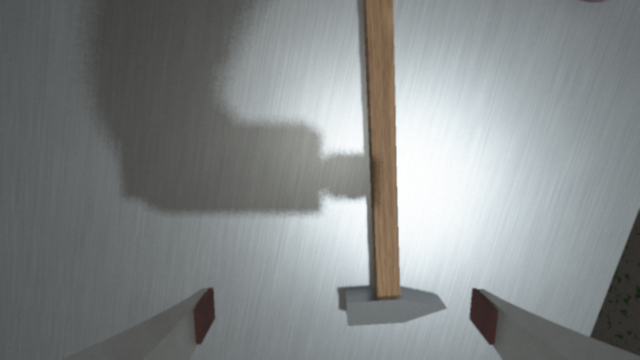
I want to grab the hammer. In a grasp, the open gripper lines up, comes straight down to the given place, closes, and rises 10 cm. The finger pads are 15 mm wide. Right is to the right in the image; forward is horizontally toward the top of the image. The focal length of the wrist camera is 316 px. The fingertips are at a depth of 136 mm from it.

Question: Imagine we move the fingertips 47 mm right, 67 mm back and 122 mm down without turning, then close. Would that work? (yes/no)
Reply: yes
